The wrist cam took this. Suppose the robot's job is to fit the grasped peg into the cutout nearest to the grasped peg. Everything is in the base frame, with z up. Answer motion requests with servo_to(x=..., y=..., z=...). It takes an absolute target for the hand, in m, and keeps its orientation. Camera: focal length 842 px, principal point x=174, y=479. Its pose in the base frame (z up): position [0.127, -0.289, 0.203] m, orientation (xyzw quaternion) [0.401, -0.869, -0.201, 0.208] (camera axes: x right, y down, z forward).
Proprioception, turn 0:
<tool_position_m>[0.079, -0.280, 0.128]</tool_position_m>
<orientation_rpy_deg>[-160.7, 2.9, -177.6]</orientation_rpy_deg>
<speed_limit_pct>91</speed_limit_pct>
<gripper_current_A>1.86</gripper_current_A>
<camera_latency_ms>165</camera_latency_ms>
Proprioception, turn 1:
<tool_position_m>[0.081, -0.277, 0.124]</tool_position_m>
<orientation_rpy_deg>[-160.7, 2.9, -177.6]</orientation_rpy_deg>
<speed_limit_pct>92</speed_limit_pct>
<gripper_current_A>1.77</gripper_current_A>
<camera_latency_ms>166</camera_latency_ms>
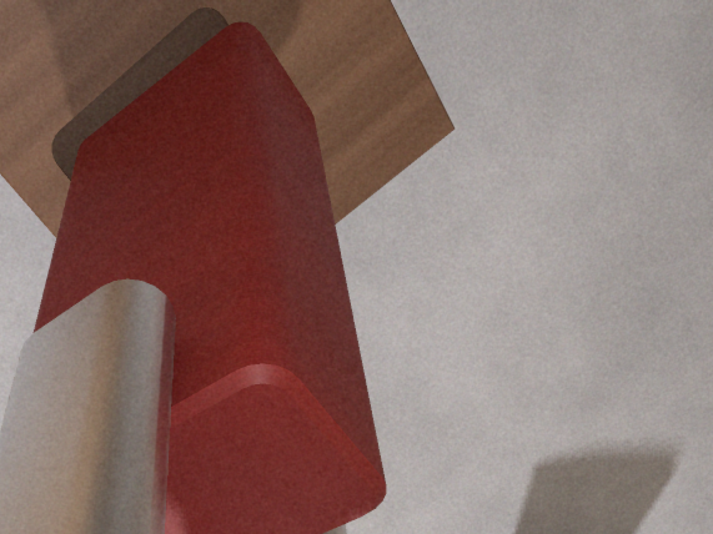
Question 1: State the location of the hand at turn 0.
[0.079, -0.280, 0.128]
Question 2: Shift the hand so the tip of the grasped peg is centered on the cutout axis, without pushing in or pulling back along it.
servo_to(x=0.083, y=-0.274, z=0.124)
